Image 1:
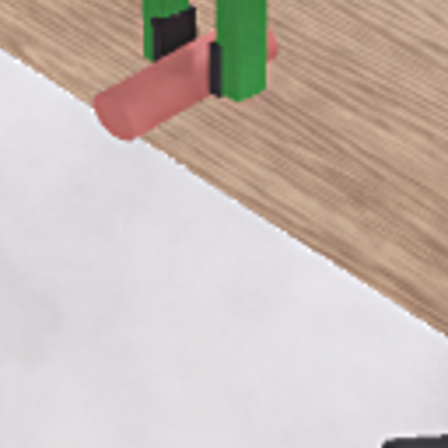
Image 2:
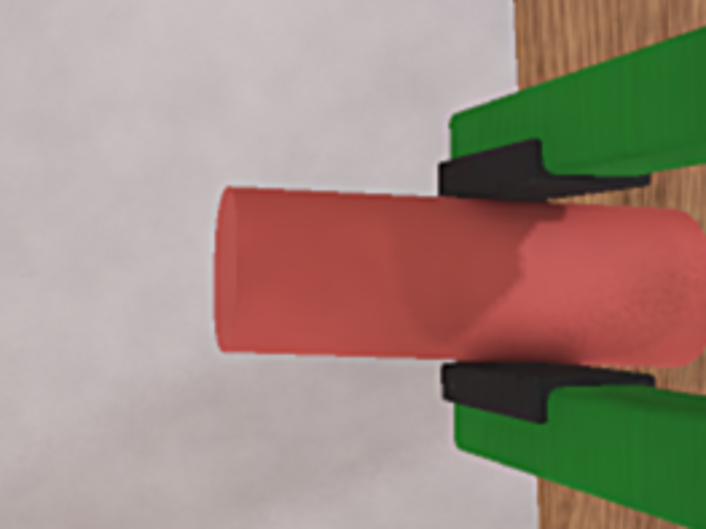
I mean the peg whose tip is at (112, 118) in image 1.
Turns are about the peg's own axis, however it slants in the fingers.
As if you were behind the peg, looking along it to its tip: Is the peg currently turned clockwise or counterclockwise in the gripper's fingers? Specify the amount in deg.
8.5° clockwise
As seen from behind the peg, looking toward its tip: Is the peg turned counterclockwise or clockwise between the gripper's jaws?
Clockwise
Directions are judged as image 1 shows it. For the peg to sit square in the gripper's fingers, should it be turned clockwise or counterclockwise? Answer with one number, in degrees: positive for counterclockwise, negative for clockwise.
-8.5
